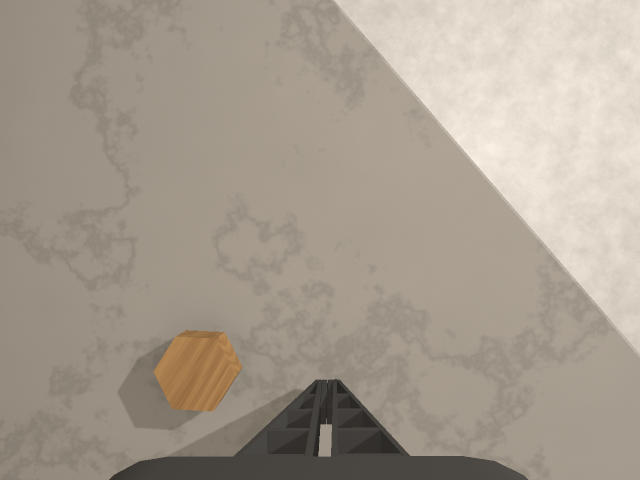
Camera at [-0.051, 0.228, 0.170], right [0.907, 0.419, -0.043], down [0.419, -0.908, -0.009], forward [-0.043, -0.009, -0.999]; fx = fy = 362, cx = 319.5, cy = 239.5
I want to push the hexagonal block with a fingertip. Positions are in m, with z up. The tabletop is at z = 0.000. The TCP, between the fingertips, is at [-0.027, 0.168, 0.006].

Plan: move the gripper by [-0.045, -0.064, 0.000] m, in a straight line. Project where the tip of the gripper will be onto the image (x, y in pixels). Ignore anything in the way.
[181, 469]

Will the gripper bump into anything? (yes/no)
no

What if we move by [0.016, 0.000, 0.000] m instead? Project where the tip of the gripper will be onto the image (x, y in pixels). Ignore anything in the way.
[360, 402]

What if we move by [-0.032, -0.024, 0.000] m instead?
[242, 403]

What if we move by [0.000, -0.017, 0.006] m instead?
[311, 426]
